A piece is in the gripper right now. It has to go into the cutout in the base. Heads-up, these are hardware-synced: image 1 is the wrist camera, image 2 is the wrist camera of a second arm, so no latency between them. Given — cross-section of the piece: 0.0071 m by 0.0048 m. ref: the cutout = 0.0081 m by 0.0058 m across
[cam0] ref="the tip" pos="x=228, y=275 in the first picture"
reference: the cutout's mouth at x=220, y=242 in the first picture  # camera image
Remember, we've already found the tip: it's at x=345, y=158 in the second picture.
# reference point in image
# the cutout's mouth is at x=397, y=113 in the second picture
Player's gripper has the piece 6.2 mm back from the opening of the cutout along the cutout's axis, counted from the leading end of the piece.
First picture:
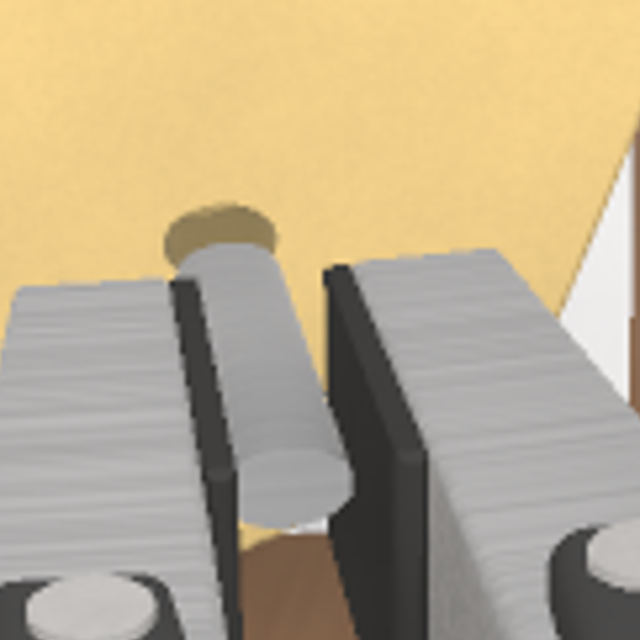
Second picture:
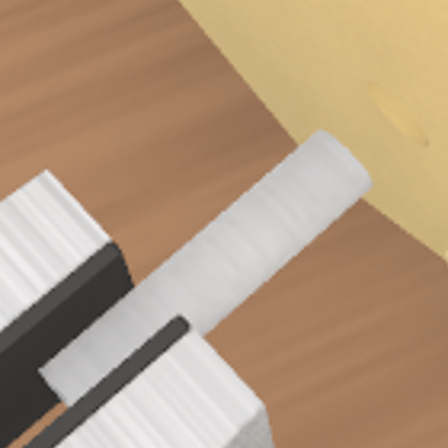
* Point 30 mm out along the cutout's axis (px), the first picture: x=265, y=425
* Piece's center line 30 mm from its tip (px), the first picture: x=283, y=476
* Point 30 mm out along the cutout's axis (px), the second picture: x=136, y=336
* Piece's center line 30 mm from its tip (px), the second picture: x=79, y=389
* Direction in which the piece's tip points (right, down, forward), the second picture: [0.73, -0.60, 0.32]
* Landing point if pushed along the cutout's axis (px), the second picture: x=397, y=113
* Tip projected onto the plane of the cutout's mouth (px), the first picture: x=220, y=243
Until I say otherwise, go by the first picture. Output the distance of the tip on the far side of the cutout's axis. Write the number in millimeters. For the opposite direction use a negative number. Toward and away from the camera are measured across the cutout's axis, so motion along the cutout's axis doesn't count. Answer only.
0.1
